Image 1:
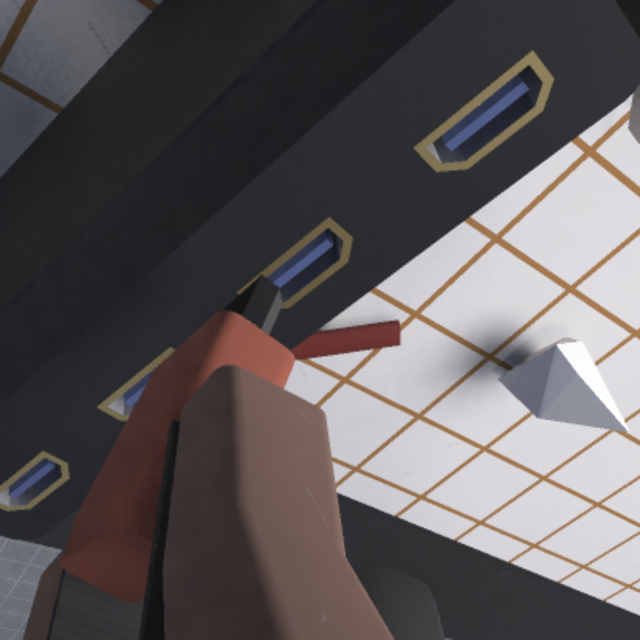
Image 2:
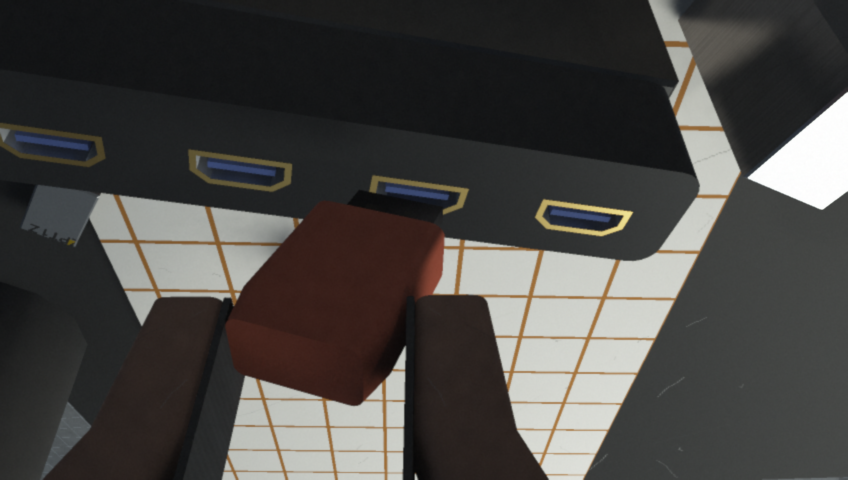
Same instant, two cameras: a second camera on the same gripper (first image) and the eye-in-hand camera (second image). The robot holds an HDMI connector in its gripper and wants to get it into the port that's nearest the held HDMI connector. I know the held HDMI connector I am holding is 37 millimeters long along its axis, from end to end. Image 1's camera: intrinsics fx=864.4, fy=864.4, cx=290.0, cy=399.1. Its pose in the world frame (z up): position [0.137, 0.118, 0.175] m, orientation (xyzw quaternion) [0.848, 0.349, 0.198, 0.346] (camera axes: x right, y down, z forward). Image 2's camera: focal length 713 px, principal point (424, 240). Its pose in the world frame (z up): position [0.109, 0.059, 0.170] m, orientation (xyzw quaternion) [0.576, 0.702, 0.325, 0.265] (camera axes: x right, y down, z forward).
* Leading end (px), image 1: (247, 309)
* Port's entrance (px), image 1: (299, 270)
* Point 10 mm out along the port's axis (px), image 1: (308, 320)
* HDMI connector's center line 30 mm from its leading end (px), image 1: (150, 513)
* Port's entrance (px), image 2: (417, 196)
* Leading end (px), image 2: (400, 209)
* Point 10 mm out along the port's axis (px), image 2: (416, 239)
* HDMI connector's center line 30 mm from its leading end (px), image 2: (318, 328)
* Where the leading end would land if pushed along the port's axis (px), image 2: (402, 165)
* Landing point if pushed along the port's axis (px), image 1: (242, 259)
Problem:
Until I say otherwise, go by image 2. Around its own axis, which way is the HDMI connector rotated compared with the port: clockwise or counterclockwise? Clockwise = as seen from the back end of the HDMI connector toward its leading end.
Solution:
Counterclockwise
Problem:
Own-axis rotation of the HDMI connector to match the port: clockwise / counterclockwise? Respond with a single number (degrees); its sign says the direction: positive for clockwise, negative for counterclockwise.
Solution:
11.8
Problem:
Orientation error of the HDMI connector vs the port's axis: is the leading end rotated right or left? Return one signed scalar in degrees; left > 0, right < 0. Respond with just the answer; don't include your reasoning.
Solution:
-19.0
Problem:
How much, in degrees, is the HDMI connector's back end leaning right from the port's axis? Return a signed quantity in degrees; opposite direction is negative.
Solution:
-19.0
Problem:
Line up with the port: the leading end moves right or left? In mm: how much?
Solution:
Right, 2.7 mm
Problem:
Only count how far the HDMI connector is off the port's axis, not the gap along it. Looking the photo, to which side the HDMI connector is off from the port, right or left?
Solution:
Left
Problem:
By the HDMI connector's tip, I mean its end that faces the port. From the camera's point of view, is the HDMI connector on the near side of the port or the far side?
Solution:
The near side.
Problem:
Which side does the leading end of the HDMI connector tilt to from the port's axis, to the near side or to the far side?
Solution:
Far side
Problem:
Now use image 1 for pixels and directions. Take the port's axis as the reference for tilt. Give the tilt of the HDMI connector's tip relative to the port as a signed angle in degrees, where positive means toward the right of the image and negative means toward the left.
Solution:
+23.8°
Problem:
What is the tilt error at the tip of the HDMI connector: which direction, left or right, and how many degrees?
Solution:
Right, 23.8°
